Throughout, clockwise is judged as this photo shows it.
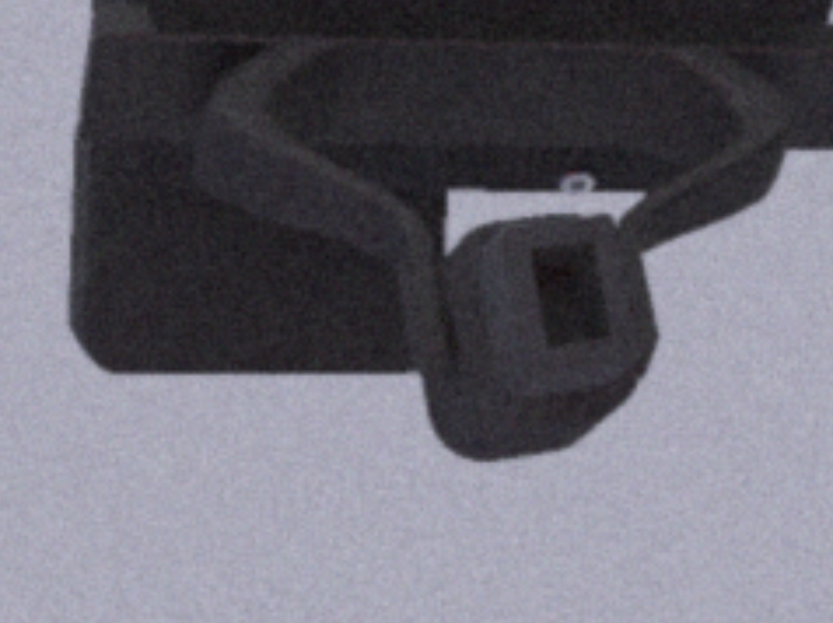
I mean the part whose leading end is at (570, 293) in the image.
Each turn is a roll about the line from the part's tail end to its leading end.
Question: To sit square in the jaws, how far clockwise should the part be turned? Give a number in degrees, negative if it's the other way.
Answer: 8
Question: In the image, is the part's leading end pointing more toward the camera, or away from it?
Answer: toward
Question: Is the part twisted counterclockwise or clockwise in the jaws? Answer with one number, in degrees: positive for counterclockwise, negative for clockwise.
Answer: 8
